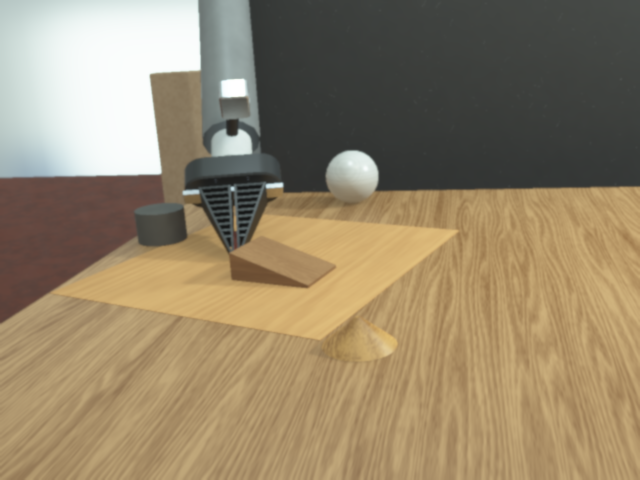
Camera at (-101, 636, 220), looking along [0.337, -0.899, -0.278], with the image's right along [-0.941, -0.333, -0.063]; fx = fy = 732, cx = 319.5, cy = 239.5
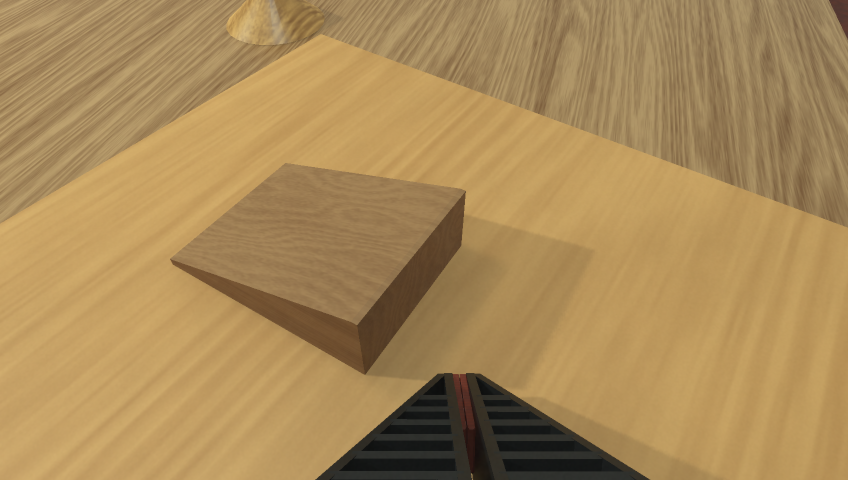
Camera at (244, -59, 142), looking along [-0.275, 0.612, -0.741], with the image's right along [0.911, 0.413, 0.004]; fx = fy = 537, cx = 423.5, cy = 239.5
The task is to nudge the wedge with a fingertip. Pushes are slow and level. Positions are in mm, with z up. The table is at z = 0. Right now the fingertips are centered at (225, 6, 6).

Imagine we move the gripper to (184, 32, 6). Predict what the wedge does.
It slides along with almost no turn.
